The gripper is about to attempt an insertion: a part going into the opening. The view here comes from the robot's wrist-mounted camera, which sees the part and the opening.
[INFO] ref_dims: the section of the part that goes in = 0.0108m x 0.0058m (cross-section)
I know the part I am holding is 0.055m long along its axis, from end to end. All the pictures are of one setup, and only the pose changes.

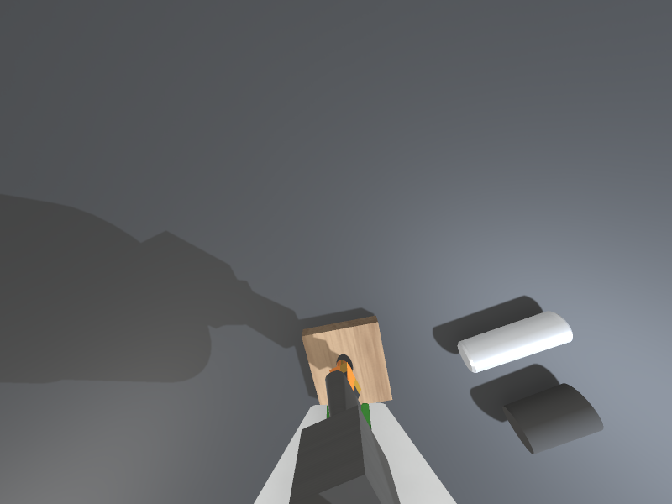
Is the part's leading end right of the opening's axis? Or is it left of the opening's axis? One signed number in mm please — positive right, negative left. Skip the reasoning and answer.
0.0
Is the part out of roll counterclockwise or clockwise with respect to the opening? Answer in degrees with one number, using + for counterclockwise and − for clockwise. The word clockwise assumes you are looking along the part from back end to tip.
15
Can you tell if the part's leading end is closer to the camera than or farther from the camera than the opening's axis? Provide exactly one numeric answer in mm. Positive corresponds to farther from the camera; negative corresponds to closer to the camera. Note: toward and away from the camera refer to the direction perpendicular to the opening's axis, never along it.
-0.2
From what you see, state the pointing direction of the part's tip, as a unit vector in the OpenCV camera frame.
[0.01, -0.14, 0.99]
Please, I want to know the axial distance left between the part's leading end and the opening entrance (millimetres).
2.7 mm

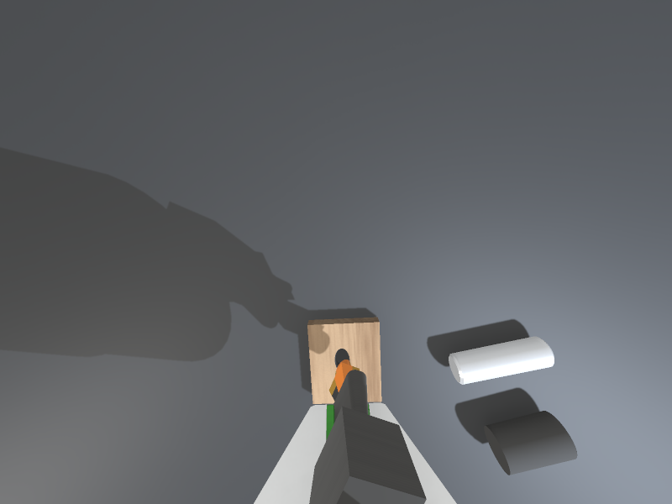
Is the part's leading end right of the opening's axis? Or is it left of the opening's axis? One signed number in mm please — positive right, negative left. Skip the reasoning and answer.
0.2
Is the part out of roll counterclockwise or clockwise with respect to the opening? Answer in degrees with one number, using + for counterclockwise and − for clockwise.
-25
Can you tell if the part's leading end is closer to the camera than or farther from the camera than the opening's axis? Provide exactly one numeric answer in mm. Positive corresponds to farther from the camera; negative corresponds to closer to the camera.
-1.6
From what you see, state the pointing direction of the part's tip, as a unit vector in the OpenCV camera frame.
[-0.06, -0.14, 0.99]
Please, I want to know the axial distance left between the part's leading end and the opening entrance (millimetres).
9.4 mm

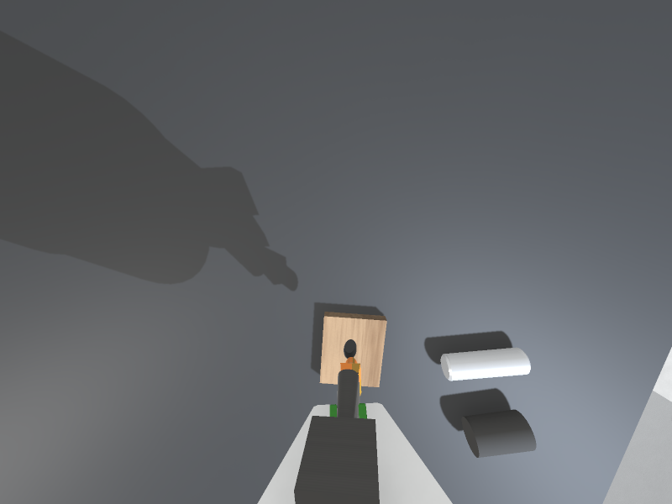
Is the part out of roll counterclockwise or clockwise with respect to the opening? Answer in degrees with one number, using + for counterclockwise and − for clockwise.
7
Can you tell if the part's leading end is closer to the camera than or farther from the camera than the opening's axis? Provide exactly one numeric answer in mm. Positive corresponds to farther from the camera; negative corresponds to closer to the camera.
-8.4
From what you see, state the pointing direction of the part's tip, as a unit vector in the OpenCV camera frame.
[0.12, -0.19, 0.97]
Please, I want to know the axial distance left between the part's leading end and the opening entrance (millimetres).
26.0 mm

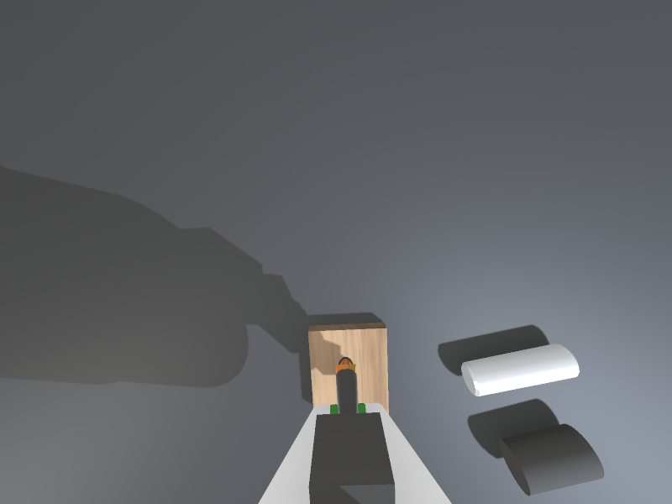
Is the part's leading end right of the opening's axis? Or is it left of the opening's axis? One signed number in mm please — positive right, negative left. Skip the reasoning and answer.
0.0
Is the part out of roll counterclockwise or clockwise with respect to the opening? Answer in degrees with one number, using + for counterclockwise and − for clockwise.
0
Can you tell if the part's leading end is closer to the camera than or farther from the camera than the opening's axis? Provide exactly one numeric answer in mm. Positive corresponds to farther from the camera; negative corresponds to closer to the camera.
0.0
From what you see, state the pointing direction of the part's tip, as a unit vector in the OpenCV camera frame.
[0.01, -0.14, 0.99]
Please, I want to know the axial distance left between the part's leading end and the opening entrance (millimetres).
0.2 mm

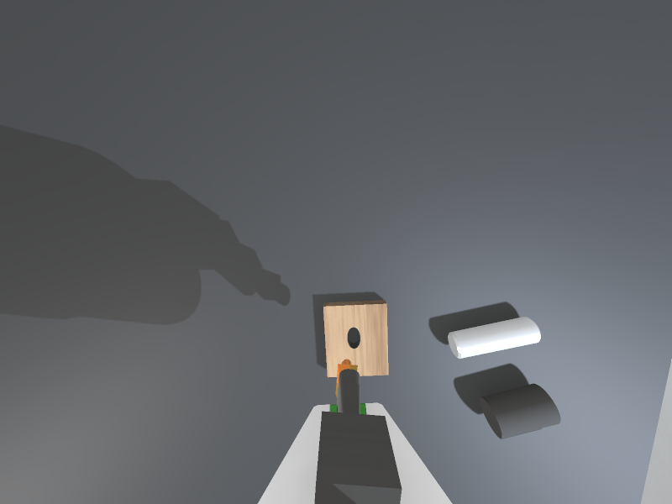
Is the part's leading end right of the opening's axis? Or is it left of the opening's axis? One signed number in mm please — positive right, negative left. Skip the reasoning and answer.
-4.9
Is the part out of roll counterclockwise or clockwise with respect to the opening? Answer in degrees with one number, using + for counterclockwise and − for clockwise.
-7
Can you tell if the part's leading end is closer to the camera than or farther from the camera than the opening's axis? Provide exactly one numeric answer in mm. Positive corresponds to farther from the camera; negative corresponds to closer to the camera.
1.0
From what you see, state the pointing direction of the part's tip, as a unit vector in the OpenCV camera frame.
[0.01, -0.14, 0.99]
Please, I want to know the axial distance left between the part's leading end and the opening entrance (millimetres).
25.0 mm

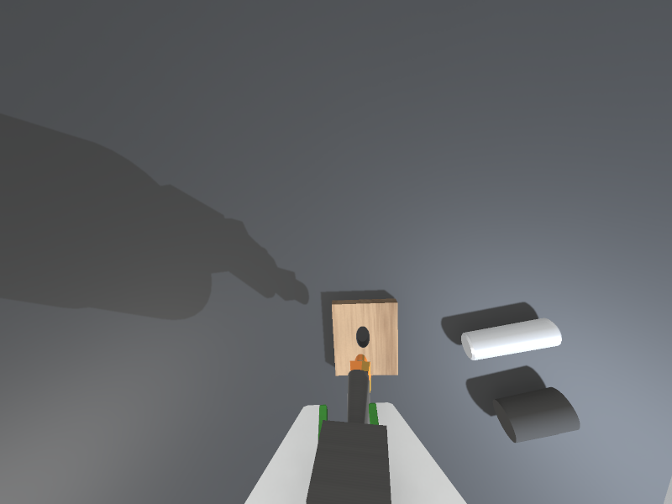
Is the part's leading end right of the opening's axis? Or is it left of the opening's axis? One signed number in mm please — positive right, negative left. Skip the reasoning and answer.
-2.0
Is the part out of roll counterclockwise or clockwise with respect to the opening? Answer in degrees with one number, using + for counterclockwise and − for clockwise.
0
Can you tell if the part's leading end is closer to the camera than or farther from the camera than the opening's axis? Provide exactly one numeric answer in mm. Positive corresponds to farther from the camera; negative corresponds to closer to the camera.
-0.3
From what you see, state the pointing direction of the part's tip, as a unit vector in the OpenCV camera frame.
[0.14, -0.26, 0.95]
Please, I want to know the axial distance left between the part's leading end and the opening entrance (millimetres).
22.2 mm

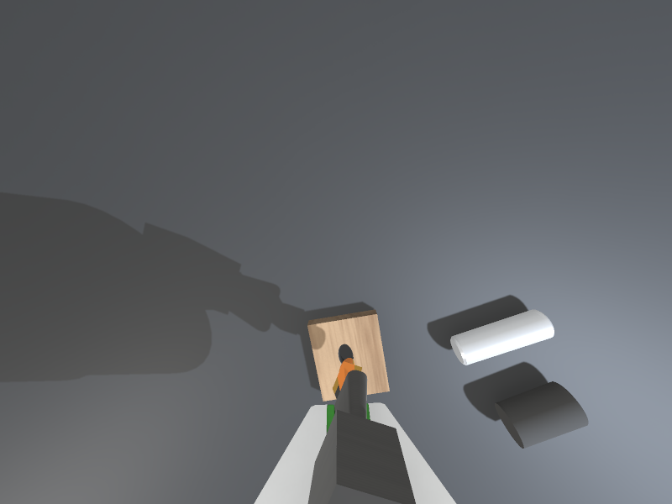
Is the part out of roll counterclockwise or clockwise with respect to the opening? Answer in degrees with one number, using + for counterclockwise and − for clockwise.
-30
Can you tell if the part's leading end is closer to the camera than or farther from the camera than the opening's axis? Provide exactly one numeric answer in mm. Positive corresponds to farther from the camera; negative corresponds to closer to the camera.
-1.6
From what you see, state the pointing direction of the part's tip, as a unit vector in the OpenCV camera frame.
[0.01, -0.18, 0.98]
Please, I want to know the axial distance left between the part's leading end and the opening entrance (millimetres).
11.7 mm

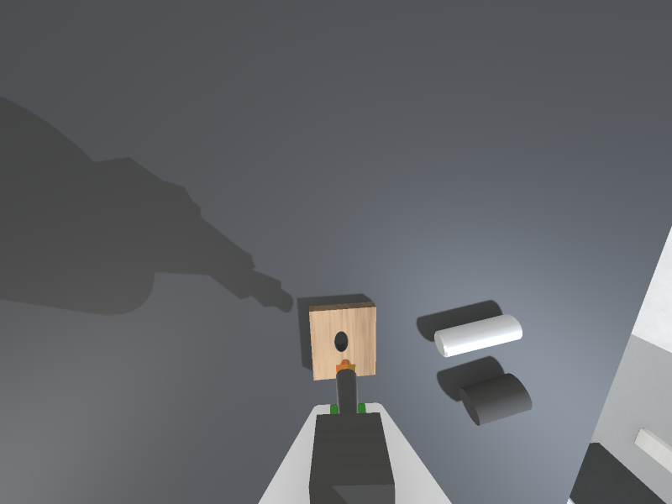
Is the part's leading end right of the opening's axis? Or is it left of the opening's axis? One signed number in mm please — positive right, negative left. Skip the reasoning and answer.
-0.1
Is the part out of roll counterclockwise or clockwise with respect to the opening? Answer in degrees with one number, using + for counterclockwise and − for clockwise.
1
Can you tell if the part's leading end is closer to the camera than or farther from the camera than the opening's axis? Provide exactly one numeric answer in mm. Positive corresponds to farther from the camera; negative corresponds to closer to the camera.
-0.2
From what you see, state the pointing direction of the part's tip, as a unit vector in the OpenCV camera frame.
[0.01, -0.14, 0.99]
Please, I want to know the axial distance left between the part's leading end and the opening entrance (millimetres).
19.9 mm
